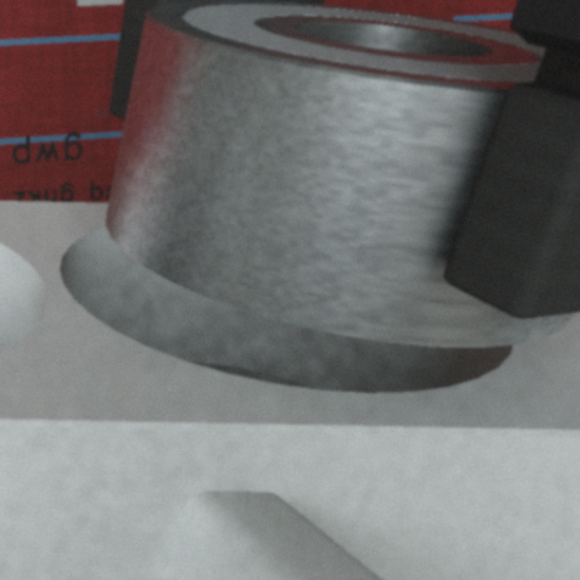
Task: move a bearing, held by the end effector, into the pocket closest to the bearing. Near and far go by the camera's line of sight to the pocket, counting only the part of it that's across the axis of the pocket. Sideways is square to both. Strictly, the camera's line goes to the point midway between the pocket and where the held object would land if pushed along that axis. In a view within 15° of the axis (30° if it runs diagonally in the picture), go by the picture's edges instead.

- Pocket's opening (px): (272, 288)
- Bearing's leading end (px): (323, 249)
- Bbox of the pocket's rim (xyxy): [60, 215, 511, 392]
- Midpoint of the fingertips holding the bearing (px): (352, 182)
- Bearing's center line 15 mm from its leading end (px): (369, 103)
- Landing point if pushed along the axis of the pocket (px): (310, 297)
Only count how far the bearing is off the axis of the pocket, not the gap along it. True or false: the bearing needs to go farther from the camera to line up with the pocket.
True
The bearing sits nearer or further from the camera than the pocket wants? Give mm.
Nearer, 0.7 mm.
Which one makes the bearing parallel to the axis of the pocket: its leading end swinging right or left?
Right
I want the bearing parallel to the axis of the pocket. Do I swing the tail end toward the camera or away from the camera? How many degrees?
1.6° toward
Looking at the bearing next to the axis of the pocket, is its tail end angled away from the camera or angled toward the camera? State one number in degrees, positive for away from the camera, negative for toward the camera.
+1.6
